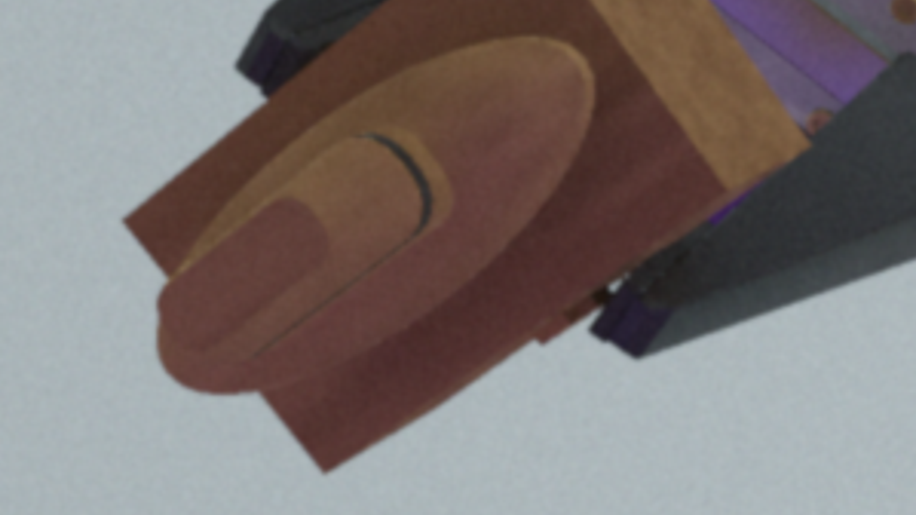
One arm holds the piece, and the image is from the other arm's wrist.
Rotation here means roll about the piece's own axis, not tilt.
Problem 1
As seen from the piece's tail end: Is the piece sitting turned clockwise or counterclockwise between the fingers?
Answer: counterclockwise
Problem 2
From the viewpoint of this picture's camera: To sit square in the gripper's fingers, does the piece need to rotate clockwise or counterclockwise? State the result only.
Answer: counterclockwise
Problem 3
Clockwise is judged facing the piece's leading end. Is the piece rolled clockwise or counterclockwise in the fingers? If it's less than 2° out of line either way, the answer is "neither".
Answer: clockwise
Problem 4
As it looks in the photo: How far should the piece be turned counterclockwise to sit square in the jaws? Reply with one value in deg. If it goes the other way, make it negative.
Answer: 17
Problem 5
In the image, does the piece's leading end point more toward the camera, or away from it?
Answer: toward
